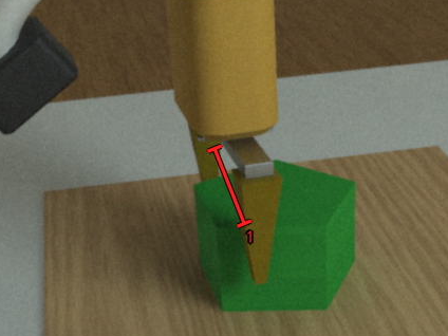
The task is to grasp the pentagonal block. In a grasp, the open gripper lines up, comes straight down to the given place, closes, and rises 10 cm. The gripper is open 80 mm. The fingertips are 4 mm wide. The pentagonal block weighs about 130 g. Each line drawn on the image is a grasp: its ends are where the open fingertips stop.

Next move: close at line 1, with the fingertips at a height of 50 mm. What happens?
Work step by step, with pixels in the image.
Open fingertips: (214, 148) and (244, 223)
Way in: clear.
Between the pads: nothing. They close 8 mm short of it.
Answer: The fingers miss it, and close on air.
